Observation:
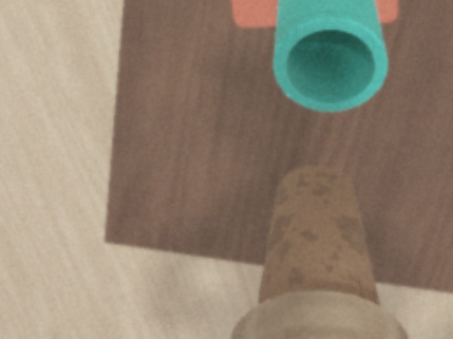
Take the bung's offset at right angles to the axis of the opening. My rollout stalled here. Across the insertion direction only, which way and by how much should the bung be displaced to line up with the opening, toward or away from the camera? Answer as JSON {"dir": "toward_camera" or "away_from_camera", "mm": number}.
{"dir": "toward_camera", "mm": 6}
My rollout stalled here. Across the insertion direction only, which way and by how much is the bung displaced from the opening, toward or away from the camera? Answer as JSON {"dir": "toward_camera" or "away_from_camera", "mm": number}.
{"dir": "away_from_camera", "mm": 6}
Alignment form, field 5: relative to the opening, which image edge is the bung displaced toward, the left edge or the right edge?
Left edge
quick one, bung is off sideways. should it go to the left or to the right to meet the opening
to the right
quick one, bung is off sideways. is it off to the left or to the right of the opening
to the left
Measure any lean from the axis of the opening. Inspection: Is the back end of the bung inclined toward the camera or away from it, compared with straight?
The back end is inclined 2° away from the camera.
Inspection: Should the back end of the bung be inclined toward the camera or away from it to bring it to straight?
The back end should be inclined 2° toward the camera.
